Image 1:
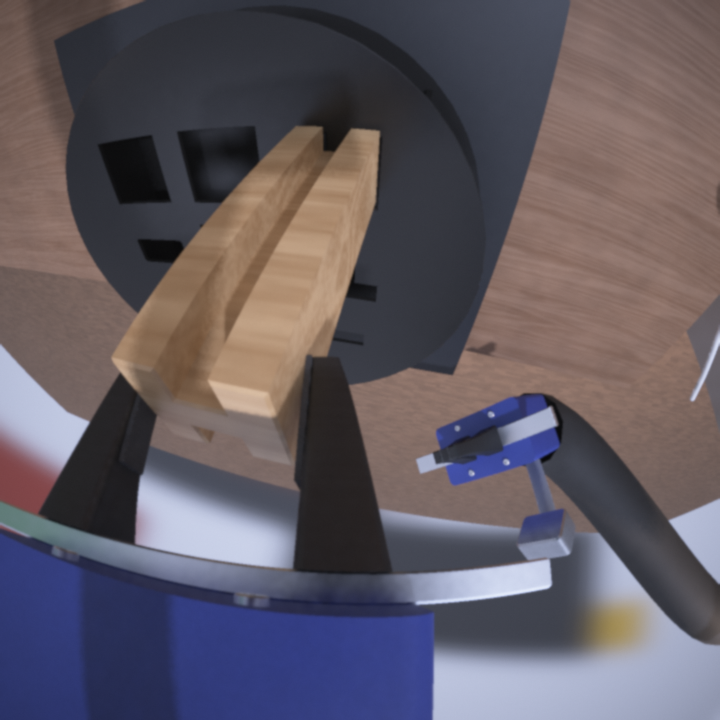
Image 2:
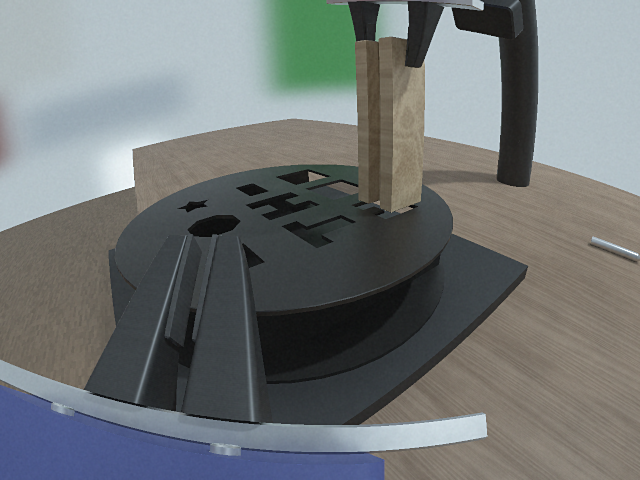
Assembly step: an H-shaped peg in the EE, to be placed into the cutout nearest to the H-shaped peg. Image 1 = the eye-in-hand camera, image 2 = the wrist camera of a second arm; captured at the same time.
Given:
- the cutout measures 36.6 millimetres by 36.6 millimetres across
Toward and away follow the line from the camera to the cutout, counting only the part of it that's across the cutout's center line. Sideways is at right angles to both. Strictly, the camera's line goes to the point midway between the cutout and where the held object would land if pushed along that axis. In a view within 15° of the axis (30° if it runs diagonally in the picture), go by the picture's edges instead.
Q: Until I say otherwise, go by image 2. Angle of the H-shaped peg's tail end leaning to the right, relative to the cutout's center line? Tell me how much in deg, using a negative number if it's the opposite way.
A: 0
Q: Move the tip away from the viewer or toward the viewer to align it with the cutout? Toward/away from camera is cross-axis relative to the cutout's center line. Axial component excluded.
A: Toward
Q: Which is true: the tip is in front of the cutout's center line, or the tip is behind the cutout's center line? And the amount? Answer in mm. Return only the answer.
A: 3 mm behind
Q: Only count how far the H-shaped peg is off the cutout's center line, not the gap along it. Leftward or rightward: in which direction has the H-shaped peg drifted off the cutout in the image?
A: Rightward
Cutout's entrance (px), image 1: [338, 171]
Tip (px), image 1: [337, 163]
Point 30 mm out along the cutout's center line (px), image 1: [320, 202]
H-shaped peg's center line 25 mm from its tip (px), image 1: [322, 189]
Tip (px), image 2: [389, 201]
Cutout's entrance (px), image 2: [384, 205]
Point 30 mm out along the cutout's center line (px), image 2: [385, 169]
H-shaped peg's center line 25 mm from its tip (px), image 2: [390, 171]
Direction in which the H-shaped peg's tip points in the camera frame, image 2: [0.05, 0.89, 0.45]
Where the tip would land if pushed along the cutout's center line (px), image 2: [389, 204]
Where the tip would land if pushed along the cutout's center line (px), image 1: [338, 161]
